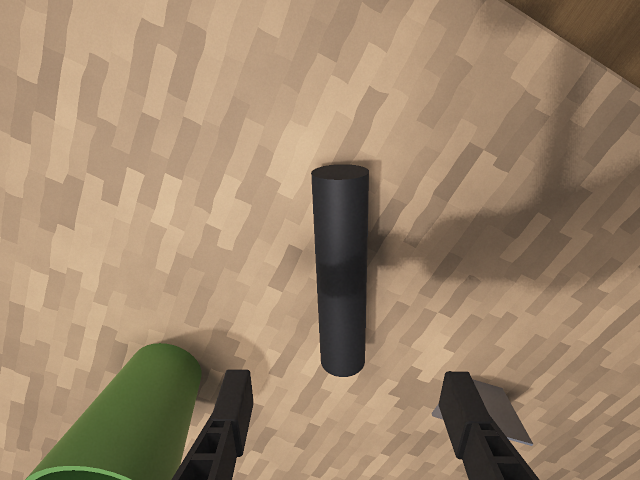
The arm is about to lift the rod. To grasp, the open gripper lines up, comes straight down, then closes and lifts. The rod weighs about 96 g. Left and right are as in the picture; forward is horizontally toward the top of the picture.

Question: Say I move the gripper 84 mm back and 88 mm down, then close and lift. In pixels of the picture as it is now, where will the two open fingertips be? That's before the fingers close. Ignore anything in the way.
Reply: [283, 372] and [388, 372]

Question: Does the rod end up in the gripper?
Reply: No.

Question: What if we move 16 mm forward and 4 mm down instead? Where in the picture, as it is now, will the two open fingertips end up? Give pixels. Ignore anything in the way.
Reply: [250, 350] and [444, 351]

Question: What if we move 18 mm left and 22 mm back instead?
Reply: [215, 422] and [392, 424]

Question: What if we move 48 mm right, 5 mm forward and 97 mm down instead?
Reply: [353, 259] and [472, 260]
